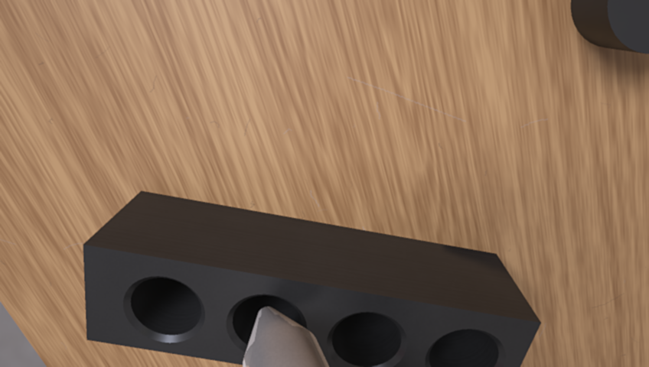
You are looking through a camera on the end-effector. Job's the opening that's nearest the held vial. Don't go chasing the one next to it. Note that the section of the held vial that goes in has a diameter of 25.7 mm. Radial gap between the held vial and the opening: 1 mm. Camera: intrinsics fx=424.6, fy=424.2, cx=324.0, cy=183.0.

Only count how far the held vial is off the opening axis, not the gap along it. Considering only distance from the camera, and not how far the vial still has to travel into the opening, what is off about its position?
It is too close to the camera
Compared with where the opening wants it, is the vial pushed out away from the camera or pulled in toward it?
Pulled in
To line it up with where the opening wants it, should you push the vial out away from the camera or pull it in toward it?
Push out
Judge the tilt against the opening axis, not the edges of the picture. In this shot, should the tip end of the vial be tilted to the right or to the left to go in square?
It should be tilted to the right.
